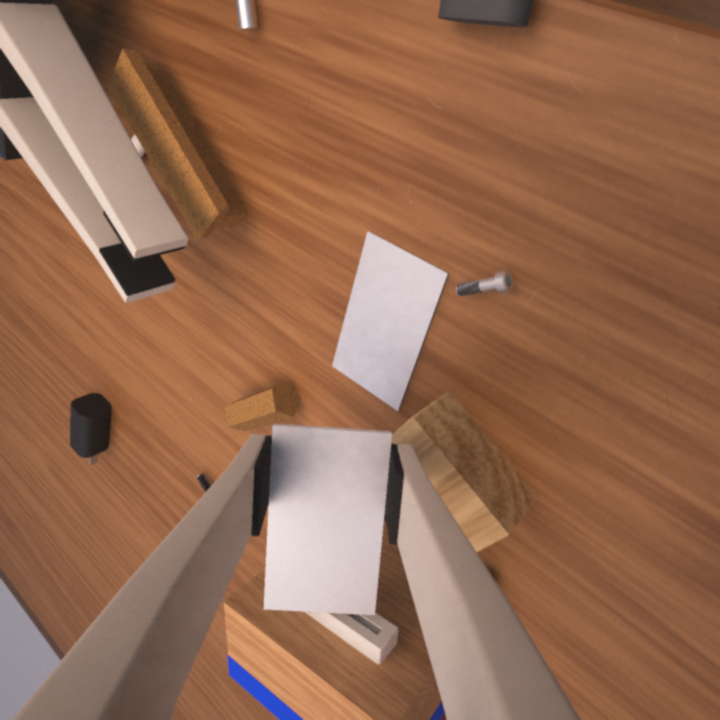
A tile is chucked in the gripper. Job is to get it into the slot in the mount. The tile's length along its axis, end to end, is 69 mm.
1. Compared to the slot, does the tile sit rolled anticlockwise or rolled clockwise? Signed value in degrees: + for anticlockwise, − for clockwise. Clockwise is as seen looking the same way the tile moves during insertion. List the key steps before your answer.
Across its tip, its midline runs from (264, 607) to (374, 613)
Matched to the slot, that would run from (279, 587) to (363, 636)
So it's rolled about 38° anticlockwise
Final answer: 38

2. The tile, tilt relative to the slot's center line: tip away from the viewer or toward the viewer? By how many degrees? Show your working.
Tip at (319, 610)
50 mm back along its center line: (328, 480)
If it were straight, that would be at (321, 498)
The difference has a component of 21.3 px away from the viewer
At about 1.91 px/mm, that's 21.3 / 1.91 = 11.2 mm
Its tail end leans asin(11.2 / 50) = 13° that way, so its tip points toward the viewer
Final answer: Toward, 13°

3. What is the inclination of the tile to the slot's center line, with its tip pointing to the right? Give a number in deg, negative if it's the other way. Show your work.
Tip at (319, 610)
50 mm back along its center line: (328, 480)
If it were straight, that would be at (321, 498)
The difference has a component of 6.9 px to the right
At about 3.03 px/mm, that's 6.9 / 3.03 = 2.3 mm
Its tail end leans asin(2.3 / 50) = 3° that way, so its tip points to the left
Final answer: -3

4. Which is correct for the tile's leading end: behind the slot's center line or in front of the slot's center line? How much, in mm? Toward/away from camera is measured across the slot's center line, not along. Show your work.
Tip at (319, 610), slot at (337, 603)
Gap along the axis ≈ 8.7 mm
Pushed straight in, it lands at (319, 627)
Its miss has a component of 24.9 px toward the viewer
Scale that way ≈ 2.24 px/mm
Offset = 24.9 / 2.24 = 11.1 mm
Final answer: In front, 11.1 mm

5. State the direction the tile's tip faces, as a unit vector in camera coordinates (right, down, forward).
[-0.08, 0.98, 0.20]

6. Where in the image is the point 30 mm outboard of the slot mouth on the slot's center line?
(338, 542)

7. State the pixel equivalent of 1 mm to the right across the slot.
2.6

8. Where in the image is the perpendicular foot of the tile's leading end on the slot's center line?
(337, 586)
